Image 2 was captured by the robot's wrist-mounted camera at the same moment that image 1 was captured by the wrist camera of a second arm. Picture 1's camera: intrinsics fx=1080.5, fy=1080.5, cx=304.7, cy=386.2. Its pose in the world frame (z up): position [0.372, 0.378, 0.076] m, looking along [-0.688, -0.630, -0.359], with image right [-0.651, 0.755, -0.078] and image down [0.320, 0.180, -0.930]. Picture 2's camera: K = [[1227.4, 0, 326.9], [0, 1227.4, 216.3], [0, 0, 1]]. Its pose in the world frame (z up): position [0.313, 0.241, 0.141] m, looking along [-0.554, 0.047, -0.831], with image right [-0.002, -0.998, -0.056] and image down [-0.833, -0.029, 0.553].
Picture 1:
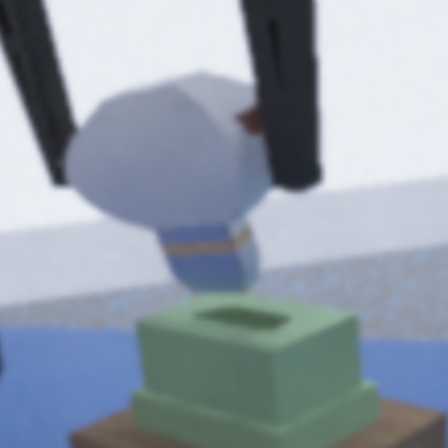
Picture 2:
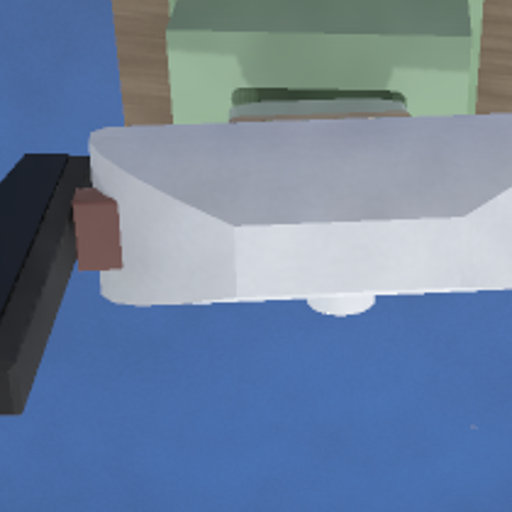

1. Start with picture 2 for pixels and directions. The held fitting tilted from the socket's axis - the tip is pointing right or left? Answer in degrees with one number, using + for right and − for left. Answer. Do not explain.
-7
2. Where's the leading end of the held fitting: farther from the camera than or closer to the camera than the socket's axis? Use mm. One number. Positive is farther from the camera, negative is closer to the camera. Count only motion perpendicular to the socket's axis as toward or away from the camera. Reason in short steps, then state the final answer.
Picture 2: tip at (313, 124), socket at (318, 122)
Picture 1: tip at (227, 287), socket at (244, 317)
Let g be the gap along the axis, d the offset away from picture 2's camera, and s the offset to the right in picture 2
s ≈ -0.5 mm
In picture 2 it looks 0.2 mm out along the axis: 0.49 g + 0.87 d = 0.2
In picture 1 it looks 5.4 mm out along the axis: 0.96 g + 0.18 d + 0.23 s = 5.4
Solving: g = 6.4 mm, d = -3.4 mm
Answer: -3.4
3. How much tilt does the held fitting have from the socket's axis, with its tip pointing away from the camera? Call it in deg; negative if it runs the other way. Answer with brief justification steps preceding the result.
If it were straight, the held fitting would be seen about 30° from end-on
It's seen about 18° from end-on
Its tail end leans 30 - 18 = 12° closer to the camera, so its tip points farther from the camera
Answer: 12
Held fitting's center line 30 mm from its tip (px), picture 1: (162, 118)
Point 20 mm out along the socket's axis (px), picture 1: (232, 204)
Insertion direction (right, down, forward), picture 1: [0.08, 0.93, 0.36]
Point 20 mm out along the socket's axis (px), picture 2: (306, 220)
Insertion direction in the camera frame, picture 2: [0.06, -0.55, 0.83]
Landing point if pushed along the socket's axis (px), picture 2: (317, 96)
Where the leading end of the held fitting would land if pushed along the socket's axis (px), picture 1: (231, 322)
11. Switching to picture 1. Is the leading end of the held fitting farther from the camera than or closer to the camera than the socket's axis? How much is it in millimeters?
Closer, 2.4 mm
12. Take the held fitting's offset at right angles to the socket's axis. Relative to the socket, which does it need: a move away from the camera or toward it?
away
